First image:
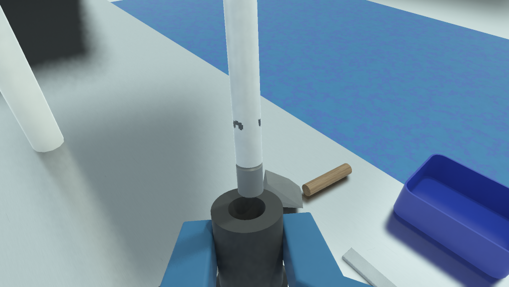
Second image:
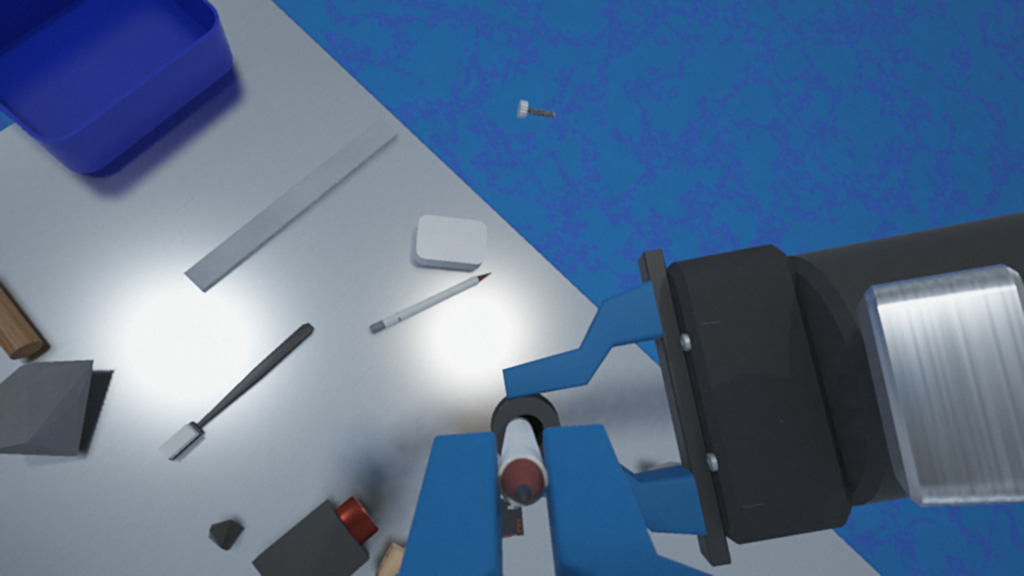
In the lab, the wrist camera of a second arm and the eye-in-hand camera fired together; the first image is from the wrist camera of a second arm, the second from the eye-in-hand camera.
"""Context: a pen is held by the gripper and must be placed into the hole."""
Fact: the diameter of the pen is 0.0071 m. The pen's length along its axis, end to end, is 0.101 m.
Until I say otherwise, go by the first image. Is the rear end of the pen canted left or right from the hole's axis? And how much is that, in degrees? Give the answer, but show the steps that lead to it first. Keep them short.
Leading end at (250, 192)
30 mm back along its center line: (244, 86)
If it were straight, that would be at (244, 86)
The difference has a component of 0.2 px right
At about 4.27 px/mm, that's 0.2 / 4.27 = 0.0 mm
Its rear end leans asin(0.0 / 30) = 0° that way
Answer: 0°

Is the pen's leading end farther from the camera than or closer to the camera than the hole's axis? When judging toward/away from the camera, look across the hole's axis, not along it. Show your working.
Leading end at (250, 192), hole at (246, 207)
Gap along the axis ≈ 3.4 mm
Pushed straight in, it lands at (251, 202)
Its miss has a component of 4.5 px farther from the camera
Scale that way ≈ 2.22 px/mm
Offset = 4.5 / 2.22 = 2.0 mm
Answer: farther
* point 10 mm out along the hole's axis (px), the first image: (244, 176)
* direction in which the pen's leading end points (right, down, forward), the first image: [0.04, 0.90, 0.44]
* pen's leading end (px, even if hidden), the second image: (518, 430)
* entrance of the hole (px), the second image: (526, 432)
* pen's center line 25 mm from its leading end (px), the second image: (519, 438)
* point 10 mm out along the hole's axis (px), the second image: (527, 435)
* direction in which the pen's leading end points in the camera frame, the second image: [0.01, 0.15, 0.99]
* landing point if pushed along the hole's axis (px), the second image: (518, 429)
